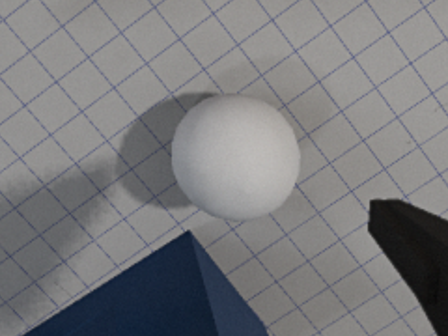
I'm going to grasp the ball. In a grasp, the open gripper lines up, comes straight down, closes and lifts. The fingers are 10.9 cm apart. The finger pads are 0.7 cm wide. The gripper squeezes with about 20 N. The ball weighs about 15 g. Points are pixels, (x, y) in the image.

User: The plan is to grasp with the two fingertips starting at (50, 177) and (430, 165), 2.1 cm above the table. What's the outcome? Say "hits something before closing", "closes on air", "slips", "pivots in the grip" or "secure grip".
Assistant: secure grip
